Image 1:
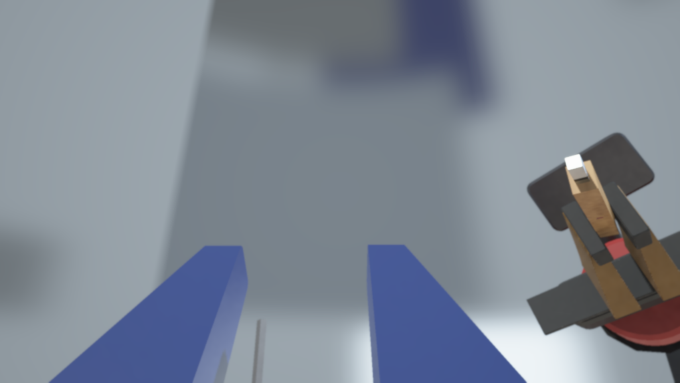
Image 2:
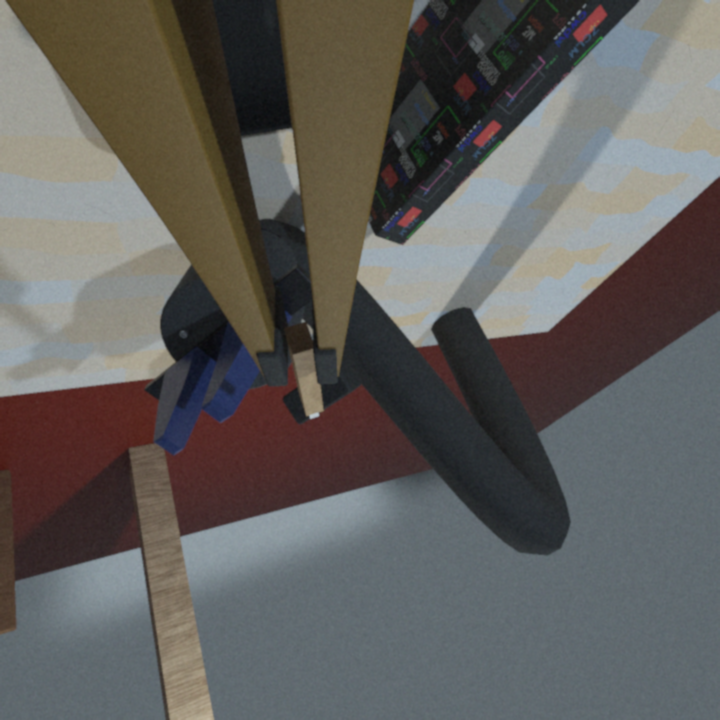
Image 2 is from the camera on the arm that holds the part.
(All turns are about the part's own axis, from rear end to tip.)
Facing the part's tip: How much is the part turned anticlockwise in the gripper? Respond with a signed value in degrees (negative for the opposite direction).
-16

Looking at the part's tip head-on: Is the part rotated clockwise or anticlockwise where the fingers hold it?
Clockwise

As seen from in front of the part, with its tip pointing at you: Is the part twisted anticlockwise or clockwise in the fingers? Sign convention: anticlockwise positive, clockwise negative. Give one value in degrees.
-16
